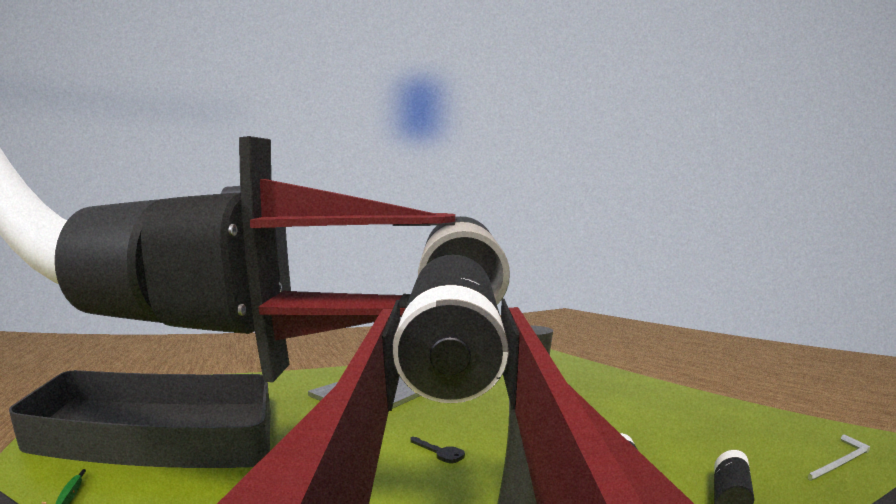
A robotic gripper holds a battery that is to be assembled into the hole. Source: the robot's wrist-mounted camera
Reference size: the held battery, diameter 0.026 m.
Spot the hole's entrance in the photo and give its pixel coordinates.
[464, 276]
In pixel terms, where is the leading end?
[452, 292]
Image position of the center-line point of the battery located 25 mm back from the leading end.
[451, 317]
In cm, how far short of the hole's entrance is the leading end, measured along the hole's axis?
Unclear from nearly end-on: probably 0.00 to 1.20 cm. A look from the side would help.
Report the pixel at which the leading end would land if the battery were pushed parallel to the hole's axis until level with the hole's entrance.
[452, 286]
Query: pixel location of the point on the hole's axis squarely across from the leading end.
[465, 281]
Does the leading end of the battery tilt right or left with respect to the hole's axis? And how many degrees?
1 degree right
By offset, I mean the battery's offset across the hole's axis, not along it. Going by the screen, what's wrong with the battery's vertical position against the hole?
It's low
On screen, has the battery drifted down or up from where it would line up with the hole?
Down
